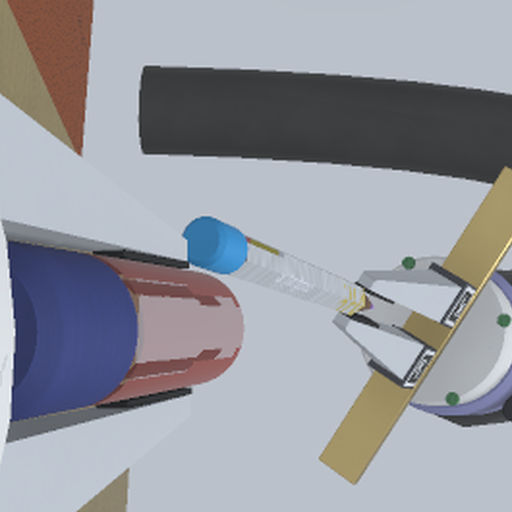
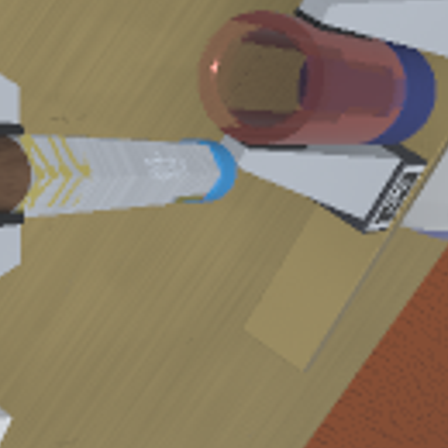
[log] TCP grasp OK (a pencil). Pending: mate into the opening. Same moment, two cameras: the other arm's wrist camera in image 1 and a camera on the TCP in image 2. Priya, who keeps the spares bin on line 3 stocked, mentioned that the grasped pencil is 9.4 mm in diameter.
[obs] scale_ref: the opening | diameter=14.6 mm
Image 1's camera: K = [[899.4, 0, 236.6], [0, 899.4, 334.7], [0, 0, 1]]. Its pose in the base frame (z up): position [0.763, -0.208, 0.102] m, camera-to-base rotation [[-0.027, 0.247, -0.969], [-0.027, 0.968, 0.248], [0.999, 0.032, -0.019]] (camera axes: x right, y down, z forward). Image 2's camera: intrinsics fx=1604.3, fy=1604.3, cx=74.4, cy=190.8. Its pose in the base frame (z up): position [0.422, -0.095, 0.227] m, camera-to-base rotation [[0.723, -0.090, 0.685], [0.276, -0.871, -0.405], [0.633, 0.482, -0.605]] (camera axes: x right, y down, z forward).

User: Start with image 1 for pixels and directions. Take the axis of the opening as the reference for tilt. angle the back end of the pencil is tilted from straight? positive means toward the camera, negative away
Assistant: +8°
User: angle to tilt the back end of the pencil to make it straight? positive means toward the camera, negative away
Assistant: -8°
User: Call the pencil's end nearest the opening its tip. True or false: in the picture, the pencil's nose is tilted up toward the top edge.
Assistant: True
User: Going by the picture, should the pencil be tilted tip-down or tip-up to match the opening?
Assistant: tip-down
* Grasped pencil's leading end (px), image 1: (201, 240)
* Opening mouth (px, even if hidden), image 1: (189, 328)
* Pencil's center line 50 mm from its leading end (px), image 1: (297, 277)
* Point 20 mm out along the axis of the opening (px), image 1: (223, 327)
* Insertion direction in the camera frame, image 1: [-0.29, 0.01, -0.96]
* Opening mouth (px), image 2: (259, 77)
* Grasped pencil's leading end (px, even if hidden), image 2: (207, 170)
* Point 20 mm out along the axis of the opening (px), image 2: (209, 72)
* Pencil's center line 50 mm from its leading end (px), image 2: (114, 172)
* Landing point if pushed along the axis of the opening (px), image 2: (215, 170)
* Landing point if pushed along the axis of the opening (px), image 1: (195, 239)
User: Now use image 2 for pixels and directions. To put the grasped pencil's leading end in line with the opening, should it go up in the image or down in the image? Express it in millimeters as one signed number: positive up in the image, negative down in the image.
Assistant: 14.3
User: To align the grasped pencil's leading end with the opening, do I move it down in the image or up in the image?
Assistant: Up
